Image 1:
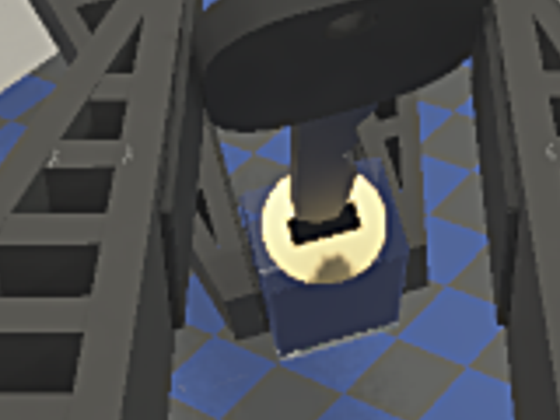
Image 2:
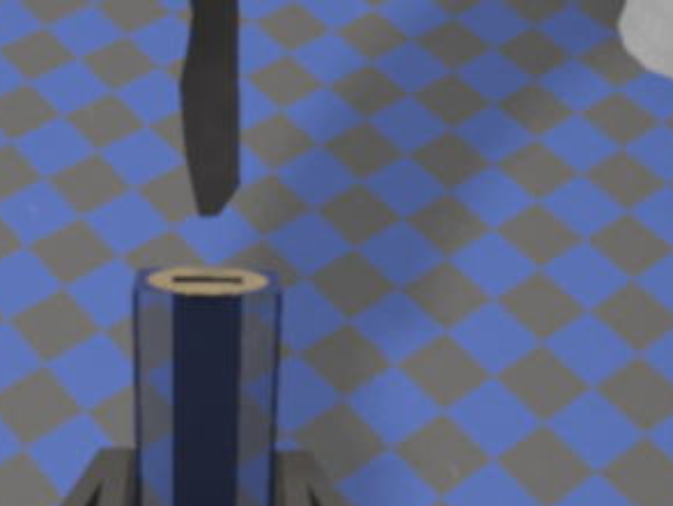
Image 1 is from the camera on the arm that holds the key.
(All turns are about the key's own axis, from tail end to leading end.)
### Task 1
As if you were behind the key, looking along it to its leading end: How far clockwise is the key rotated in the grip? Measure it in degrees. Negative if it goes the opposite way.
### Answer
-17

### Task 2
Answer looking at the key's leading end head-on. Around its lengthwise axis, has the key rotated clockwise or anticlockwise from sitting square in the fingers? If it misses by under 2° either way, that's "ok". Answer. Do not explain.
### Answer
Clockwise

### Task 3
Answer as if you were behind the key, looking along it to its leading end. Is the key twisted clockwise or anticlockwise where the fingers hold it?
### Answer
Anticlockwise

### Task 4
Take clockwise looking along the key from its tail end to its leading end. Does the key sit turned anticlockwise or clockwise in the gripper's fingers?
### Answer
Anticlockwise

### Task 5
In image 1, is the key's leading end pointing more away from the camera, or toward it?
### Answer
Away
